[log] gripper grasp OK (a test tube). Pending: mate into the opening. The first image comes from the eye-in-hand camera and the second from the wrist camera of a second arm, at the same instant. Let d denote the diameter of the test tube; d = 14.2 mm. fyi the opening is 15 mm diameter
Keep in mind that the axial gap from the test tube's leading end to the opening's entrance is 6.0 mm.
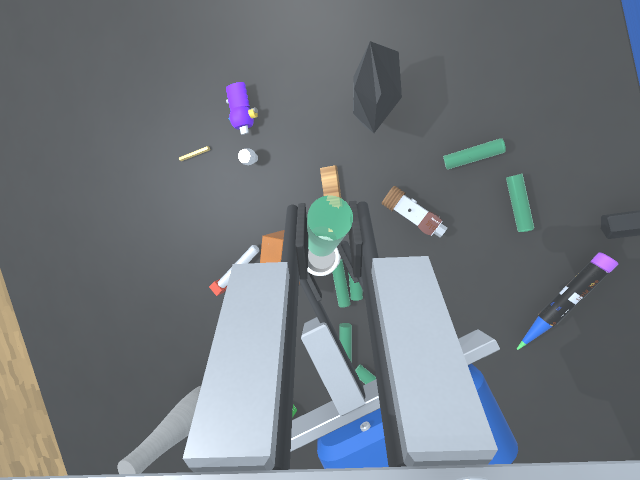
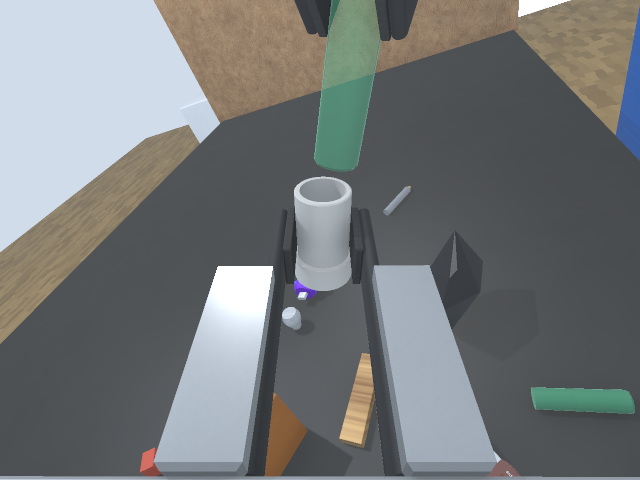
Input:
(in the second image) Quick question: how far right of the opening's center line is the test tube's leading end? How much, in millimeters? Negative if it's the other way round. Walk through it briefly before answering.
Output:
Tip at (335, 163), opening at (322, 189)
Gap along the axis ≈ 6.0 mm
Pushed straight in, it lands at (335, 180)
Its miss has a component of 12.2 px right
Scale that way ≈ 3.06 px/mm
Offset = 12.2 / 3.06 = 4.0 mm
=> 4.0
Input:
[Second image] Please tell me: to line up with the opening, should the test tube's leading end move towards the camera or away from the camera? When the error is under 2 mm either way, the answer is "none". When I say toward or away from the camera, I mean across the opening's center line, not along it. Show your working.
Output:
Tip at (335, 163), opening at (322, 189)
Gap along the axis ≈ 6.0 mm
Pushed straight in, it lands at (335, 180)
Its miss has a component of 9.5 px away from the camera
Scale that way ≈ 1.5 px/mm
Offset = 9.5 / 1.5 = 6.3 mm
=> Towards
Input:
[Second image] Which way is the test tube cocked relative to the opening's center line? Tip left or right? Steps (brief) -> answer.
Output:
Tip at (335, 163)
30 mm back along its center line: (350, 59)
If it were straight, that would be at (337, 60)
The difference has a component of 13.5 px right
At about 3.69 px/mm, that's 13.5 / 3.69 = 3.7 mm
Its rear end leans asin(3.7 / 30) = 7° that way, so its tip points left
=> Left
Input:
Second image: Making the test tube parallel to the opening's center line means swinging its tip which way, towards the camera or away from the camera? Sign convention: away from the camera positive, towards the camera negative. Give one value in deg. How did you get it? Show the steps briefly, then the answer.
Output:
If it were straight, the test tube would be seen about 65° from end-on
It's seen about 70° from end-on
Its rear end leans 70 - 65 = 5° away from the camera, so its tip points towards the camera
=> 5
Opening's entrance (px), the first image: (320, 257)
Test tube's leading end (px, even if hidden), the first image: (321, 241)
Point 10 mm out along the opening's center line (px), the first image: (319, 257)
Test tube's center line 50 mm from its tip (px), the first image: (329, 220)
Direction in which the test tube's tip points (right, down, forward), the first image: [-0.04, 0.14, 0.99]
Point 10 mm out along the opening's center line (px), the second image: (322, 160)
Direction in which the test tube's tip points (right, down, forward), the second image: [-0.12, 0.83, 0.55]
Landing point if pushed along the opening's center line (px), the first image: (322, 241)
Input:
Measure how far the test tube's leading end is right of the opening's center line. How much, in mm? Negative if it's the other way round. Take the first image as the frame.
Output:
0.9
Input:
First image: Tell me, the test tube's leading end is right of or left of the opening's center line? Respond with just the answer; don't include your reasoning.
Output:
Right
